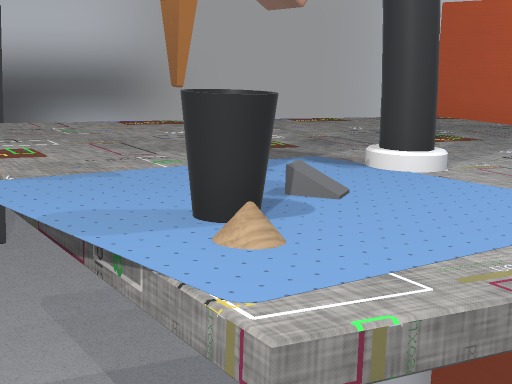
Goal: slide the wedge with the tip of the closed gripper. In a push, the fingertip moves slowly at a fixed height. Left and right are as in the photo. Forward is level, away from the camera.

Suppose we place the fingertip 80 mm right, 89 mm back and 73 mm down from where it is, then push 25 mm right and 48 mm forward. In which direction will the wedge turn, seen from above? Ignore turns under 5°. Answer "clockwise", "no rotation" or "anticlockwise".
clockwise
